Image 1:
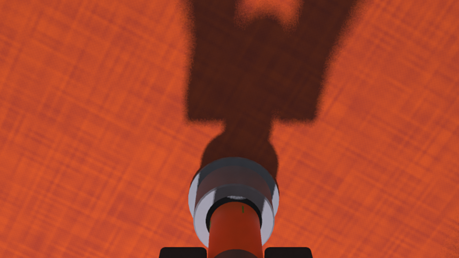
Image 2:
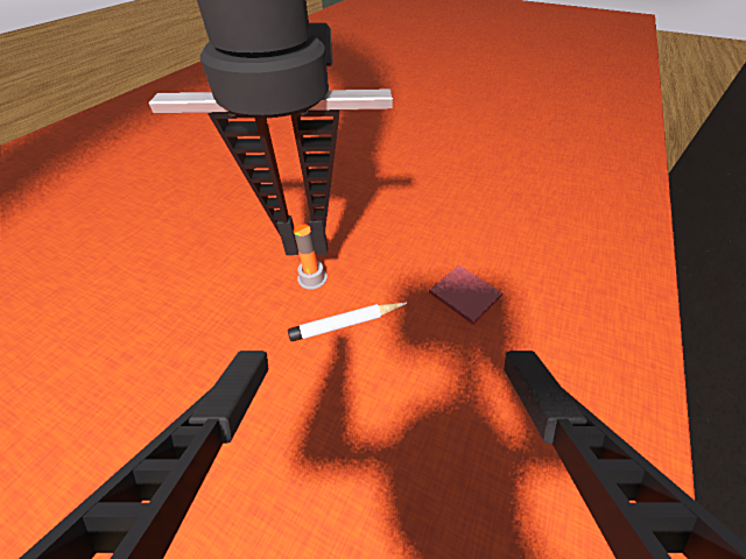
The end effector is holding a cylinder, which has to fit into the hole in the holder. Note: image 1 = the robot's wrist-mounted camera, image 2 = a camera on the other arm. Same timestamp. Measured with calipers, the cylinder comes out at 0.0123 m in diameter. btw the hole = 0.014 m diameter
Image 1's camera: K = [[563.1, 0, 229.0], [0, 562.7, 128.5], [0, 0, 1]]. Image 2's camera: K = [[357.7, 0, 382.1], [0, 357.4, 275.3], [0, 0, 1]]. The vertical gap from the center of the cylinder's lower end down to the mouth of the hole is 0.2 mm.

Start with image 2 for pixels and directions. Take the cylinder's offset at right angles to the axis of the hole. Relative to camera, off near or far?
Near

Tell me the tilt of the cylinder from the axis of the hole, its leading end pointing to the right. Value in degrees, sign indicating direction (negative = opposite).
0
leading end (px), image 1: (234, 224)
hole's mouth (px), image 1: (233, 221)
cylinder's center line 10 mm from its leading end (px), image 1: (235, 245)
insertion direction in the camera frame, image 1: [0.00, -0.32, 0.95]
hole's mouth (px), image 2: (310, 267)
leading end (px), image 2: (310, 268)
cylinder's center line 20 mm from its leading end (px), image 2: (306, 250)
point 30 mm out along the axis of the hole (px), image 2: (304, 240)
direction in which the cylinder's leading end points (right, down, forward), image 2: [0.00, 0.66, 0.75]
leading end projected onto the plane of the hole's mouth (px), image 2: (310, 268)
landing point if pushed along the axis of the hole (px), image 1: (234, 223)
